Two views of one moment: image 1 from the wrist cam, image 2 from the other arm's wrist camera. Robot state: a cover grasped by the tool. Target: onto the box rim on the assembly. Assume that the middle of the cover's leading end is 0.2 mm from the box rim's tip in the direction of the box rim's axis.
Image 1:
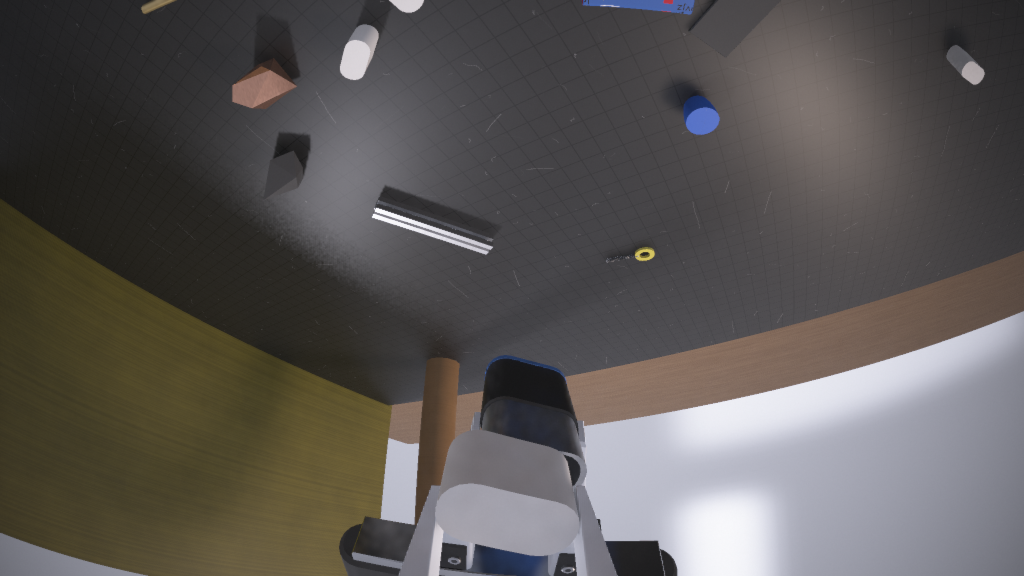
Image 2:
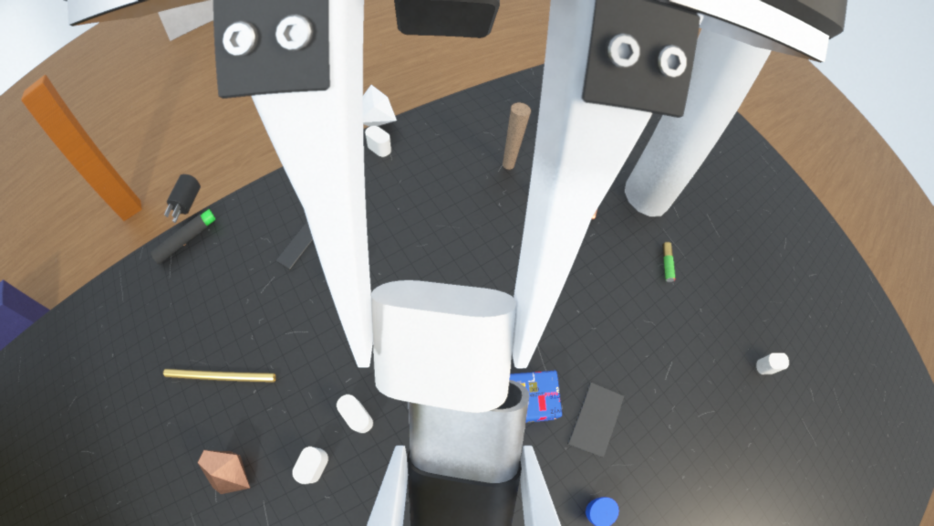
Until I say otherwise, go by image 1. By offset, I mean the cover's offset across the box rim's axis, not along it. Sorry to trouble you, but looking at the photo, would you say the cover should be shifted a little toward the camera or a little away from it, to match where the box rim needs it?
away
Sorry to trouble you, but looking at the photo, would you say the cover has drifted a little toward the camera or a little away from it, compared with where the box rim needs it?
toward
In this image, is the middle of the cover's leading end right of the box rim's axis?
no
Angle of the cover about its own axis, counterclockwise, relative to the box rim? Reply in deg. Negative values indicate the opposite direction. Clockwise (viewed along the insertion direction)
-1
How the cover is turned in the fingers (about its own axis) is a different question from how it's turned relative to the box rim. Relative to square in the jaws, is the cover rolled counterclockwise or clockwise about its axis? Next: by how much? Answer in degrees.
17 deg clockwise
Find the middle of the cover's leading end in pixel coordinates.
[508, 465]
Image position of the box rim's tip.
[533, 468]
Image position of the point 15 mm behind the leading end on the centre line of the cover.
[508, 500]
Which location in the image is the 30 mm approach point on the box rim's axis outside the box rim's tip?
[539, 548]
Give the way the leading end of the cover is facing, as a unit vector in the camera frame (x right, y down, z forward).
[0.00, -0.22, 0.98]
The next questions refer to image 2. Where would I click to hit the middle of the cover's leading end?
[440, 386]
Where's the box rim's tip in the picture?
[468, 390]
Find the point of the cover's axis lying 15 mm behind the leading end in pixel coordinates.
[441, 329]
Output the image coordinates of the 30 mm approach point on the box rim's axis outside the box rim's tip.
[475, 268]
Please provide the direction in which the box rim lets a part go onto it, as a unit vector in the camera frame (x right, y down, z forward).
[-0.04, 0.96, 0.28]
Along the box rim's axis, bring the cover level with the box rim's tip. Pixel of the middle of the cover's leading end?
[440, 386]
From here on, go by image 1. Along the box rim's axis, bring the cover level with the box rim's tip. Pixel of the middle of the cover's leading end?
[508, 464]
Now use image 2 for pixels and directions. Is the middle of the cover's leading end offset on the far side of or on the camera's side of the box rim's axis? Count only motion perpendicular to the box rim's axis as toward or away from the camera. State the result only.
far side
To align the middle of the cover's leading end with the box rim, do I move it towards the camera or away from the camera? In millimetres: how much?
0.9 mm towards
